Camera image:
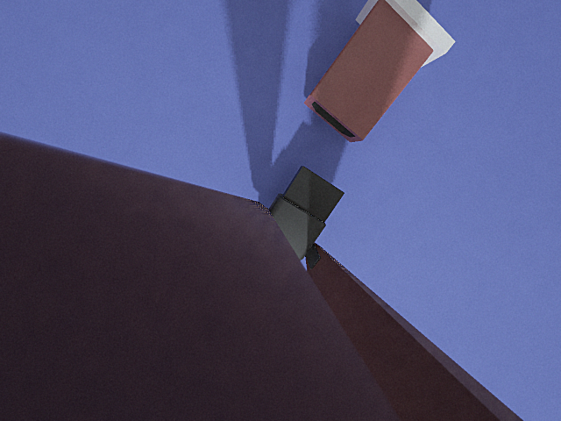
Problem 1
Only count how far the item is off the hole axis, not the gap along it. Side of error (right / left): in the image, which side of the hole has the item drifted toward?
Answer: Right

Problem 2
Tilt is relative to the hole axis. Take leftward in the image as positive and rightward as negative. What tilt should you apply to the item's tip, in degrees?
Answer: -5°

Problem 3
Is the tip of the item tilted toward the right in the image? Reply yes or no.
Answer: no

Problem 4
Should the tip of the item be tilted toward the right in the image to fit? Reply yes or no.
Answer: yes
